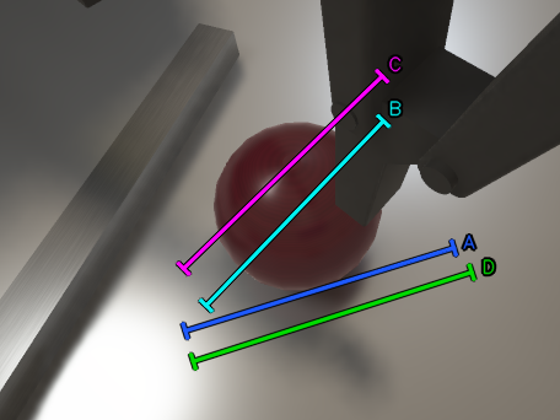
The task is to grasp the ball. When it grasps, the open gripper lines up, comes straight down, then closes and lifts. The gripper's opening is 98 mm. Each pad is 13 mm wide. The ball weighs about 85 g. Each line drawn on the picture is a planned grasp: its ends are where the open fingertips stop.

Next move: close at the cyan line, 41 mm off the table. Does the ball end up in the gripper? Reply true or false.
true
